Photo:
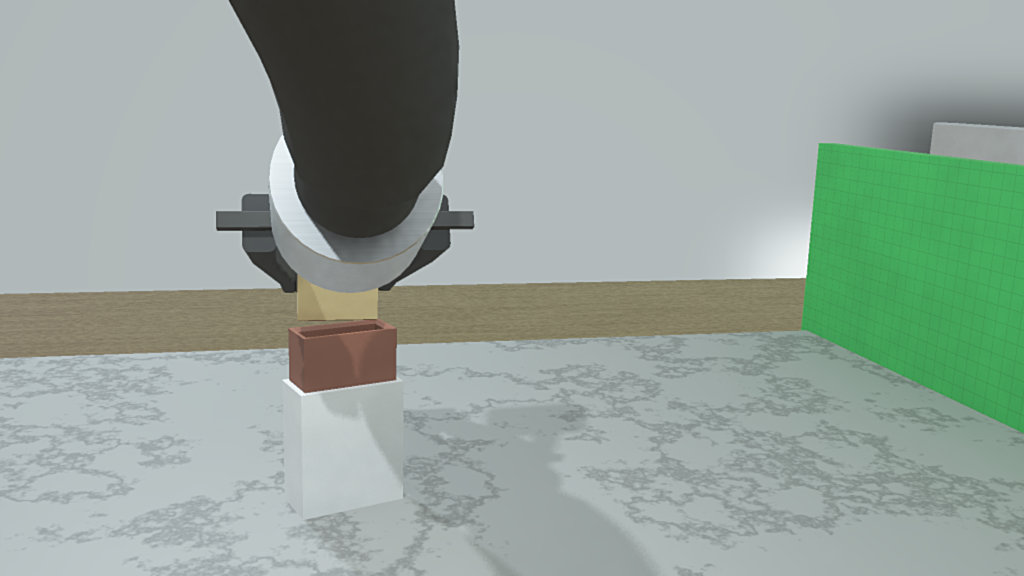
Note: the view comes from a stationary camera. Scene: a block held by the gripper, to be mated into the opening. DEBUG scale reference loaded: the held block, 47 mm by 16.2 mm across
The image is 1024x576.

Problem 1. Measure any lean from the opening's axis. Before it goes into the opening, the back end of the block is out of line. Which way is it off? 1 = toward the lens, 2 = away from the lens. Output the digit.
1
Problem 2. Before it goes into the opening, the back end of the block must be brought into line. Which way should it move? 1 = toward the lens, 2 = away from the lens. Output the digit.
2
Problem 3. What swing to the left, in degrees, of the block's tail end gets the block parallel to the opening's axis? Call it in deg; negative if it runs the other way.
1
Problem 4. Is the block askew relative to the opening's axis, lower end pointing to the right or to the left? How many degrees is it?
left, 1 degree
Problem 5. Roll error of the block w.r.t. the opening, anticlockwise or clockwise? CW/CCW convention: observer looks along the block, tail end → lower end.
clockwise
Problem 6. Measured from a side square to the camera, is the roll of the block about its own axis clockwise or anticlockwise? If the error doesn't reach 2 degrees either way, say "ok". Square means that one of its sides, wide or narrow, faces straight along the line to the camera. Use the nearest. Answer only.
anticlockwise
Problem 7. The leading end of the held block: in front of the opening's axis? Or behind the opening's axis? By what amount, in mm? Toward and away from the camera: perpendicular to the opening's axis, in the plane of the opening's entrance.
Unclear from this view: somewhere between 0.0 mm and 11.0 mm behind. I'd look again from closer, or from another side.
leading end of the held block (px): (337, 317)
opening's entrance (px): (342, 328)
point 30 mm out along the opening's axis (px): (342, 279)
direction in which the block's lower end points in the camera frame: [-0.05, 0.97, 0.24]
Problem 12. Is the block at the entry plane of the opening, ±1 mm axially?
no
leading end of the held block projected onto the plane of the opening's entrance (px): (337, 326)
